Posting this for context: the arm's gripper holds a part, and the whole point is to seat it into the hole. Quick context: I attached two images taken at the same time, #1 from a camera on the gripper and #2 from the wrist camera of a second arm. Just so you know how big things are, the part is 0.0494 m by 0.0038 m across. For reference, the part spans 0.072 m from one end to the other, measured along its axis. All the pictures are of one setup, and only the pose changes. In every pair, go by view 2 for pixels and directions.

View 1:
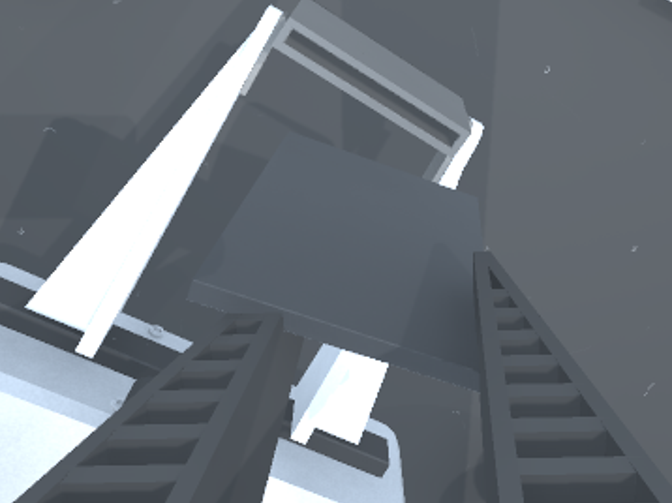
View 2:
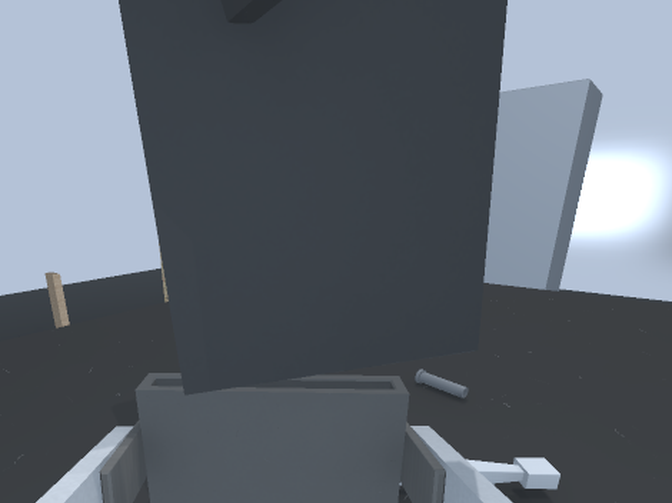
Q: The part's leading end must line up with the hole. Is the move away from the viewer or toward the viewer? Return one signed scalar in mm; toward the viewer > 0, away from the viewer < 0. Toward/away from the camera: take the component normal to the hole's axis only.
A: -14

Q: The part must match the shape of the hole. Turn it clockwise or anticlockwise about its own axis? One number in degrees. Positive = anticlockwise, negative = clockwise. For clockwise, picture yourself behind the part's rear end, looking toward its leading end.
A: -14

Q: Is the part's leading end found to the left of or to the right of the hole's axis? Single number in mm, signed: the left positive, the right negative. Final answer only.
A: -12

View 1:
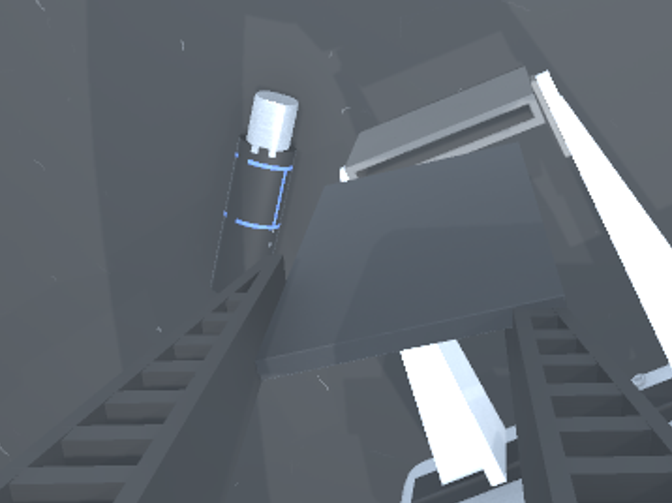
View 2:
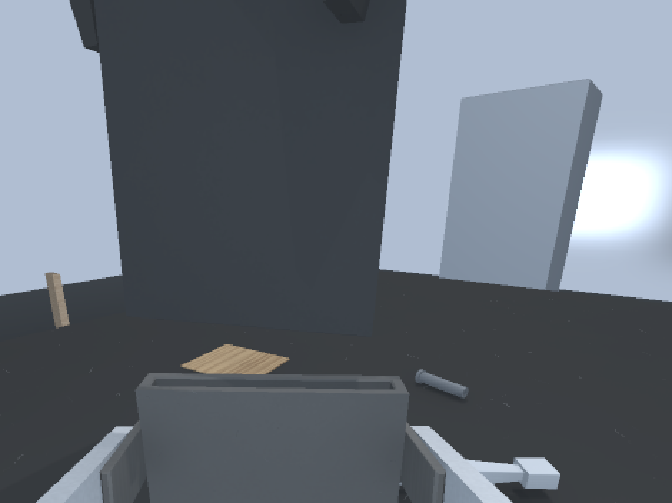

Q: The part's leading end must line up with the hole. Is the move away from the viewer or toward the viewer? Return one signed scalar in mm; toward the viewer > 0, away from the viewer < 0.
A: 1

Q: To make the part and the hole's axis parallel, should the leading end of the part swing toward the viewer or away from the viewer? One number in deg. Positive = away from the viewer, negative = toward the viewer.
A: 0

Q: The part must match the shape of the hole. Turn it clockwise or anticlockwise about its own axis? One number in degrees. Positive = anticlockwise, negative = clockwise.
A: 10

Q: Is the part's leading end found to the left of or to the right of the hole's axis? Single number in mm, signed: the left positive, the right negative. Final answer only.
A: 5

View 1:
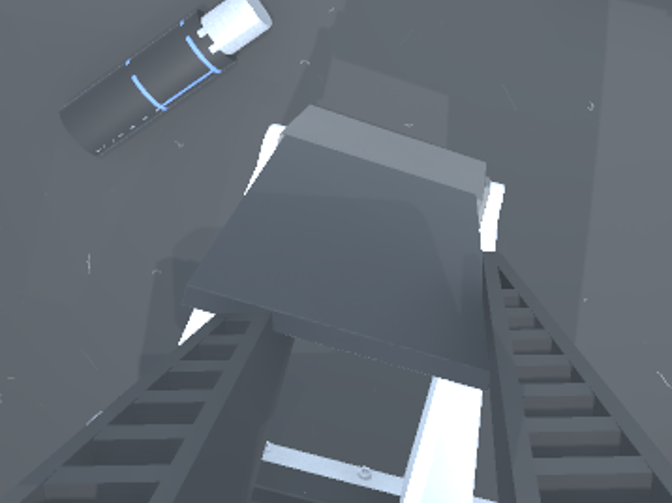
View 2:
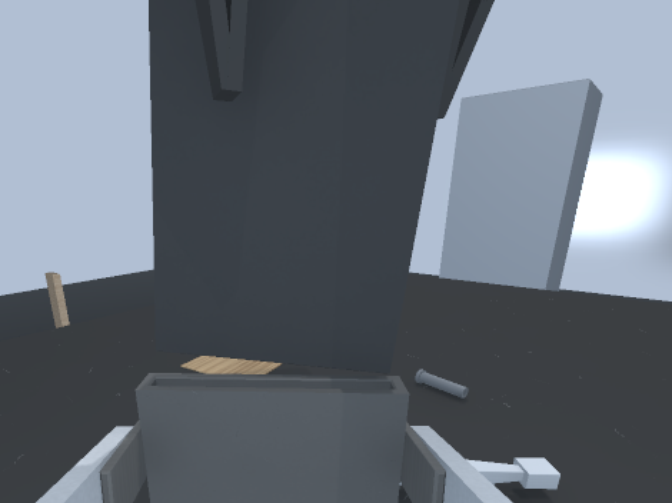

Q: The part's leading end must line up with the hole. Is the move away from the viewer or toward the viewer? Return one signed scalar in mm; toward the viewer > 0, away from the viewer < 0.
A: 5

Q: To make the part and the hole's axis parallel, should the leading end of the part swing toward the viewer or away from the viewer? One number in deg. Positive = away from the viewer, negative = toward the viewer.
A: 0

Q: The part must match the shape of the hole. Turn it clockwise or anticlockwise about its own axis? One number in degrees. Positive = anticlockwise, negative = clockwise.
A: 1

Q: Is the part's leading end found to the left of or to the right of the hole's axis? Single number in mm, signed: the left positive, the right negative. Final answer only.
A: 0

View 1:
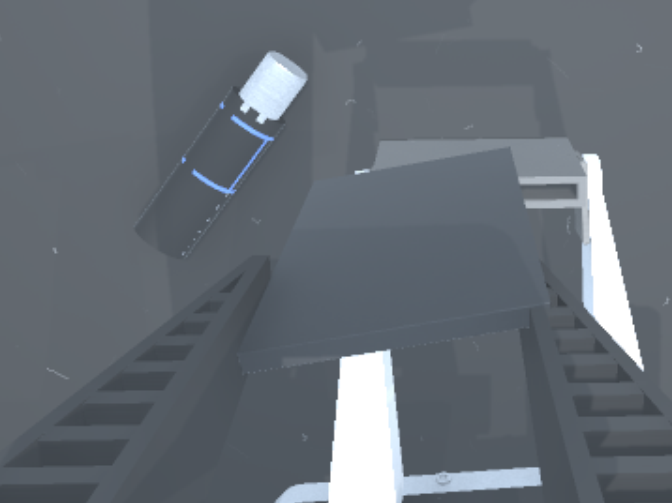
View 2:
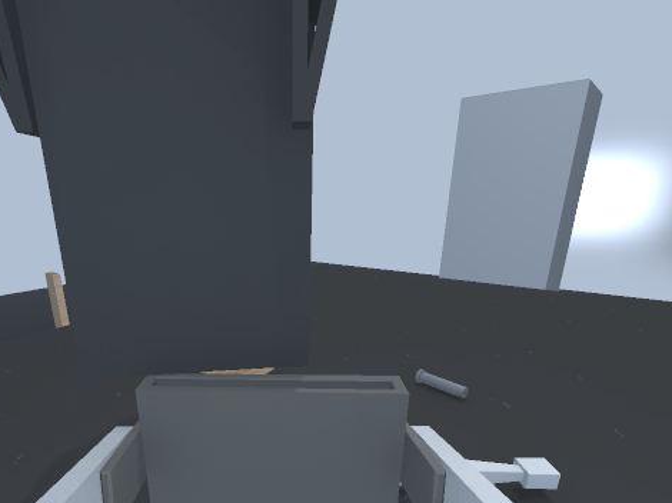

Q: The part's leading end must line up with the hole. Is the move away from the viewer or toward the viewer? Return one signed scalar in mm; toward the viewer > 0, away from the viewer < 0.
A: 9

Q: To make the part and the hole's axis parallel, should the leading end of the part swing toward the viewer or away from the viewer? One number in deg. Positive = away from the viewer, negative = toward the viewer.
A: 0

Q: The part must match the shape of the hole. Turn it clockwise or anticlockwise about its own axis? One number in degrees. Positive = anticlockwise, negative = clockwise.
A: -10

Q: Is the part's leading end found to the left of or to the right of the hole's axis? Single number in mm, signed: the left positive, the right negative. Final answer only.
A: 15
